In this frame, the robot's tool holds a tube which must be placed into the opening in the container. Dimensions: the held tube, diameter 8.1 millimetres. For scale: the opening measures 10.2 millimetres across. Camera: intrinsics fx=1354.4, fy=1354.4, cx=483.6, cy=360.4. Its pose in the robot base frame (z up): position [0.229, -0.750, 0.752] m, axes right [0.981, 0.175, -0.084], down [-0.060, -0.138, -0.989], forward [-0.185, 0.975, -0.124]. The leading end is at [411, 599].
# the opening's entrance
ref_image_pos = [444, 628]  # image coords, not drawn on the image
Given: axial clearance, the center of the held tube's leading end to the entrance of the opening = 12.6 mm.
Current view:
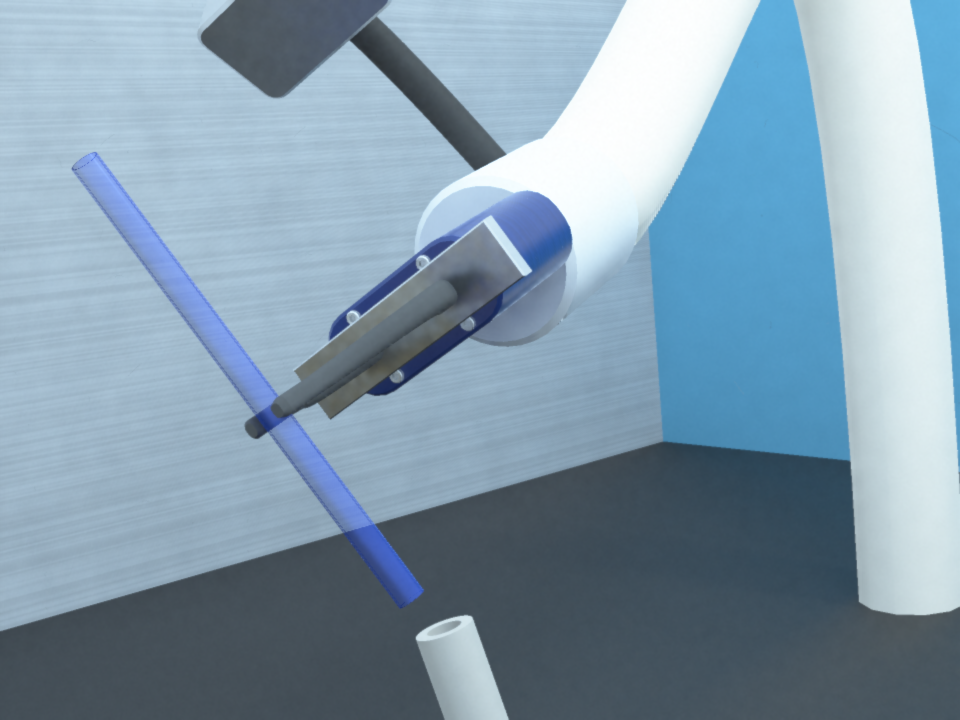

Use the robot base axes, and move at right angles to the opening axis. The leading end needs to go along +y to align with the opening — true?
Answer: yes
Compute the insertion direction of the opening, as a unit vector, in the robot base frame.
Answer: [0.25, 0.00, -0.97]
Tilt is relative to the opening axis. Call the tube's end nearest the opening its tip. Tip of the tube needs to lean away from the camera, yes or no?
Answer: Yes
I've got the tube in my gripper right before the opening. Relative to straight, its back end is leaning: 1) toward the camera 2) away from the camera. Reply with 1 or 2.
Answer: 2
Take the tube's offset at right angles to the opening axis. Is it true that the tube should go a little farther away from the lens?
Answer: Yes
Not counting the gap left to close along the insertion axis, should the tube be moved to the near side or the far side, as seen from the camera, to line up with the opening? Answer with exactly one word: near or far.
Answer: far
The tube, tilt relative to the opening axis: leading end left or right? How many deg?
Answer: right, 17 degrees
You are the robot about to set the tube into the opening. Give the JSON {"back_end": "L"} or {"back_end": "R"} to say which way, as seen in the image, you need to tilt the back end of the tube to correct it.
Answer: {"back_end": "R"}
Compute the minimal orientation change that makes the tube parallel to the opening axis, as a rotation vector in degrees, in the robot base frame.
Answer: [-2, 17, 0]
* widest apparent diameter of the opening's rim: 36 px
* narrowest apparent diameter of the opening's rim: 9 px
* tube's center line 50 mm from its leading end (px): [301, 451]
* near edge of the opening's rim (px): [445, 632]
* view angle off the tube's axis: 82 degrees
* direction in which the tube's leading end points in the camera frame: [0.59, 0.80, 0.03]
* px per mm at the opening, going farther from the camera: 0.9
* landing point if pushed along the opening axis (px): [427, 642]
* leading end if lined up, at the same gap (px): [429, 586]
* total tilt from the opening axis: 17 degrees
